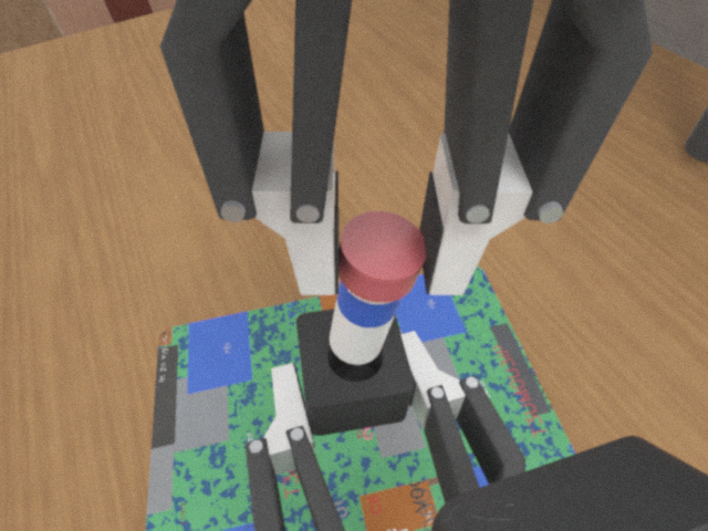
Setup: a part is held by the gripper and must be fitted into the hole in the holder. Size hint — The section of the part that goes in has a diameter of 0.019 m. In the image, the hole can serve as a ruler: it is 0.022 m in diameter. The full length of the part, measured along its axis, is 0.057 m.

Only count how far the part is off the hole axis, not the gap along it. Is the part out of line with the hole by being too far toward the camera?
Yes

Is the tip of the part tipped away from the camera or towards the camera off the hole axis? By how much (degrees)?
away, 4°

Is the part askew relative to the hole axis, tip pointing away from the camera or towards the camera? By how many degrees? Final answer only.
away, 4°
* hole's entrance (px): [355, 355]
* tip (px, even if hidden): [355, 340]
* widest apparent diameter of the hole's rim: 56 px
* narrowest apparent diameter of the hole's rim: 50 px
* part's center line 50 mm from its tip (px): [379, 259]
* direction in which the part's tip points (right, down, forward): [-0.13, 0.58, 0.81]
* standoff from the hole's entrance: 16.3 mm
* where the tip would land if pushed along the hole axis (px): [354, 362]
